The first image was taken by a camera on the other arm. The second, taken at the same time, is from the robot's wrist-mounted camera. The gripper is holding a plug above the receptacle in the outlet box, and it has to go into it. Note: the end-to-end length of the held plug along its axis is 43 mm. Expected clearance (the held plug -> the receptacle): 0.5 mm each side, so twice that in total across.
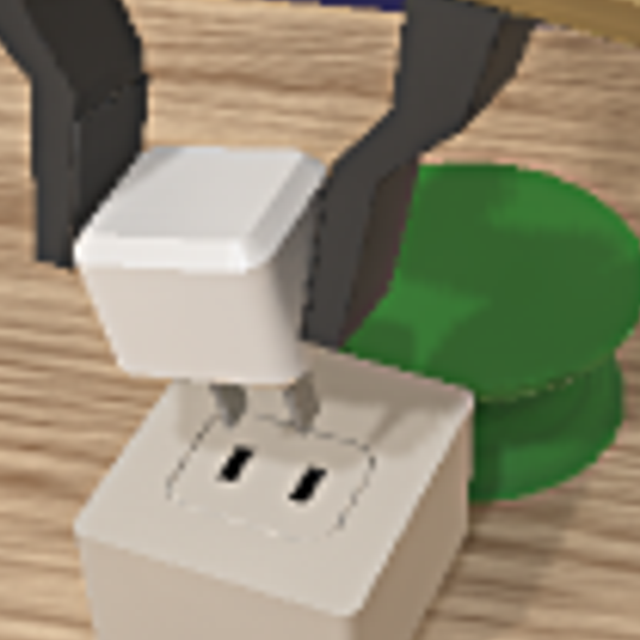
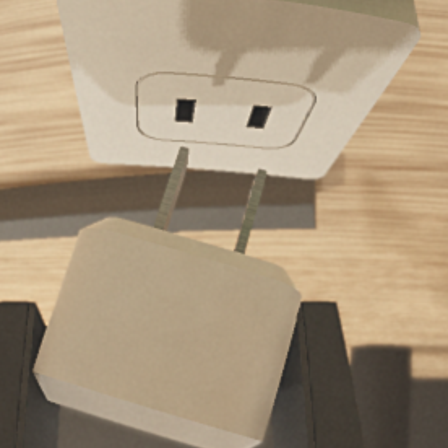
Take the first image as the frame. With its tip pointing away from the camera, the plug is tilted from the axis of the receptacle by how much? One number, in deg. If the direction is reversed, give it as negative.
-6

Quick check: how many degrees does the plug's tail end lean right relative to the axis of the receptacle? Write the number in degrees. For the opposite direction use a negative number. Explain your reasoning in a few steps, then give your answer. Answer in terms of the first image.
Tip at [273, 420]
30 mm back along its center line: [220, 267]
If it were straight, that would be at [263, 274]
The difference has a component of 43.2 px left
At about 6.87 px/mm, that's 43.2 / 6.87 = 6.3 mm
Its tail end leans asin(6.3 / 30) = 12° that way, so its tip points right
So: -12

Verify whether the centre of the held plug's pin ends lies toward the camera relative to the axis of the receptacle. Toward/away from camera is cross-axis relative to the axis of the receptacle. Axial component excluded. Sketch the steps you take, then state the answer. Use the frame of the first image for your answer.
The first image: tip at [273, 420], receptacle at [271, 474]
The second image: tip at [222, 165], receptacle at [222, 113]
Let g be the gap along the axis, d the offset away from the first image's camera, and s the offset to the right in the first image
s ≈ 0.9 mm
In the first image it looks 8.5 mm out along the axis: 0.69 g + 0.72 d = 8.5
In the second image it looks 8.3 mm out along the axis: 0.86 g - 0.47 d - 0.18 s = 8.3
Solving: g = 10.7 mm, d = 1.6 mm
So: no
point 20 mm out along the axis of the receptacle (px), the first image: [265, 384]
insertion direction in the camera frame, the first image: [-0.03, 0.64, 0.77]
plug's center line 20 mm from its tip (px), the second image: [187, 279]
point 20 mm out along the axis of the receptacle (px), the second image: [219, 222]
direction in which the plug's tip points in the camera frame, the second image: [0.29, -0.95, 0.13]
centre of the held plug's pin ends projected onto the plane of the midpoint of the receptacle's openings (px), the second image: [223, 108]
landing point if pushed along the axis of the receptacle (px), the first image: [276, 467]
